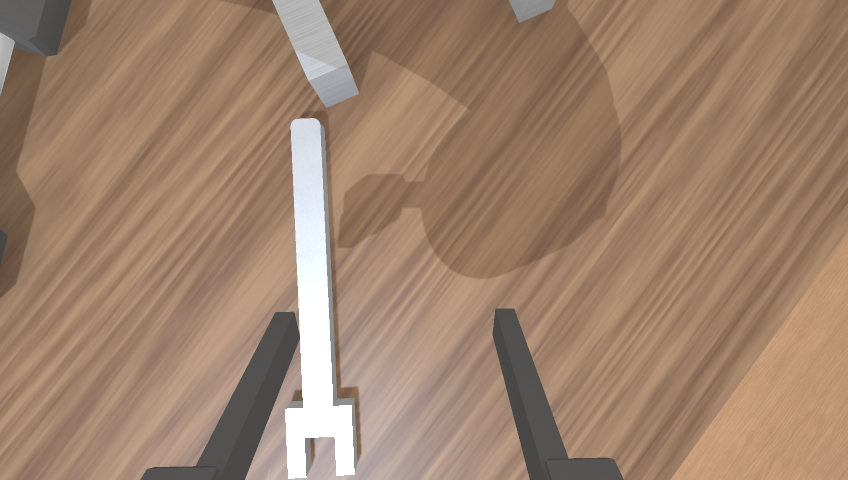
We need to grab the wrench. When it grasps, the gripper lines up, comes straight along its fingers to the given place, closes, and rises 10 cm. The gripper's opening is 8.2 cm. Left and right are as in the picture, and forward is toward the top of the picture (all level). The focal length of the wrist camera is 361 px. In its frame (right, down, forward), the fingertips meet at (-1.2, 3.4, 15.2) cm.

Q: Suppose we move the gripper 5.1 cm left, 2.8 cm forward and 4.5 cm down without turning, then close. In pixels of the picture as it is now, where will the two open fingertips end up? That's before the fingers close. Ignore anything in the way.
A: (232, 253) and (383, 252)

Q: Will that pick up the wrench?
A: Yes.

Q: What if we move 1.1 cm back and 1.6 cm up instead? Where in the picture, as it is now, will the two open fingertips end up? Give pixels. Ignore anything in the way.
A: (283, 360) and (502, 356)

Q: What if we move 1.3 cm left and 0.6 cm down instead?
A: (273, 320) and (461, 317)

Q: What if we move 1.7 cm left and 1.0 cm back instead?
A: (258, 347) and (453, 343)
